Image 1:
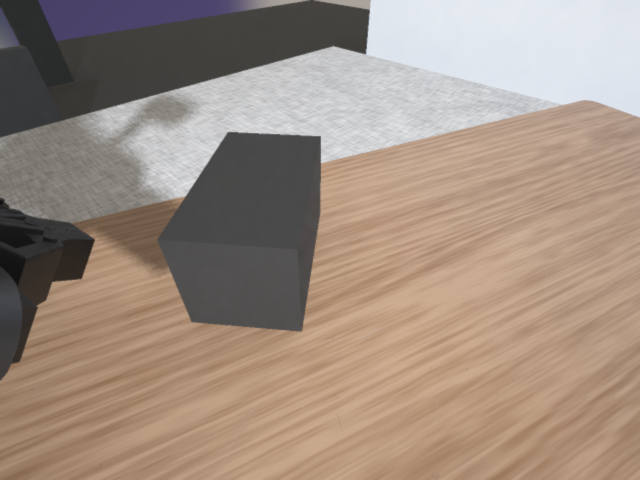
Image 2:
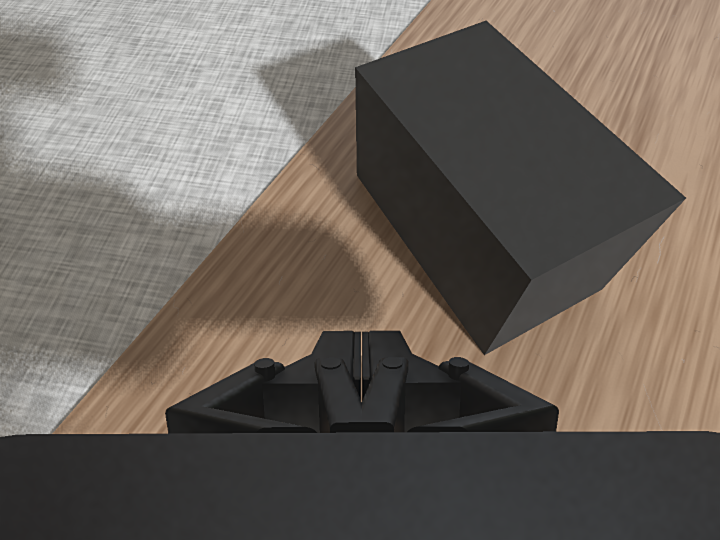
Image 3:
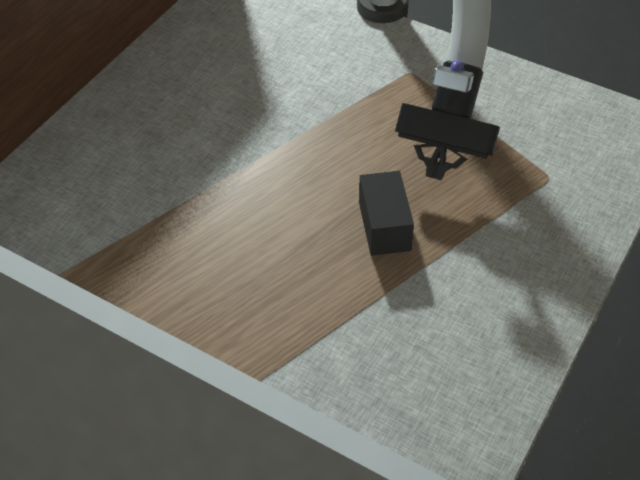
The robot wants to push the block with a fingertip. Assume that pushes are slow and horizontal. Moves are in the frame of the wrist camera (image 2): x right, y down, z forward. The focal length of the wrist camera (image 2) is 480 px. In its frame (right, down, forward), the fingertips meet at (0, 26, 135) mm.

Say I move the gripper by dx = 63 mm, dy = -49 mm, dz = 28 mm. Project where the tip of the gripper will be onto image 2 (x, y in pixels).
(546, 202)

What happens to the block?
It slides, and turns counterclockwise by about 40° (seen from above).

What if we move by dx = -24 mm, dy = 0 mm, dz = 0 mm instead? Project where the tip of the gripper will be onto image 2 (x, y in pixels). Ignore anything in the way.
(277, 362)
